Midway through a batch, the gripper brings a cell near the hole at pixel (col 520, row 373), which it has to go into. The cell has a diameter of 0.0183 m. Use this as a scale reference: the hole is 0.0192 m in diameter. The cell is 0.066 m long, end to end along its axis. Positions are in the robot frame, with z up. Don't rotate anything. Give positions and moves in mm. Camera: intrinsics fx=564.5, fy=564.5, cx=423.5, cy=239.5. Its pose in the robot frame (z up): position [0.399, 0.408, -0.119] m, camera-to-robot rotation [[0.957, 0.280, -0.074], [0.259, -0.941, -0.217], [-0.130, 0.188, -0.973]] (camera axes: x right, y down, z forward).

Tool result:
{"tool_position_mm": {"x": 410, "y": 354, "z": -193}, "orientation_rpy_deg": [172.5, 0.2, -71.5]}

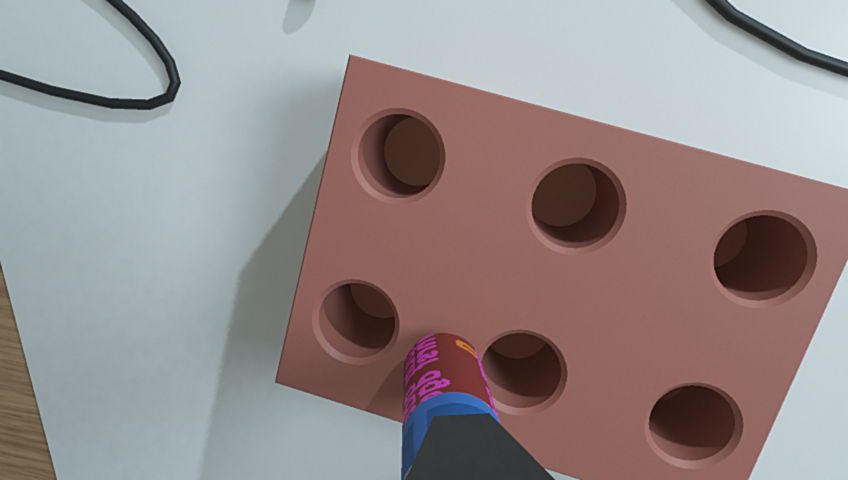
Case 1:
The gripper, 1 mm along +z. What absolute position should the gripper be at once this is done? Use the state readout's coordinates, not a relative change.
{"x": 410, "y": 354, "z": -192}
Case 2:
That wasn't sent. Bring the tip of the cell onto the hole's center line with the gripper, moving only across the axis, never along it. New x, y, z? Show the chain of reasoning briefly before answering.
Now at {"x": 410, "y": 354, "z": -193}
Move by {"x": 18, "y": 4, "z": 0}
x: 410 + 18 = 428
y: 354 + 4 = 358
z: -193 + 0 = -193
Final answer: {"x": 428, "y": 358, "z": -193}
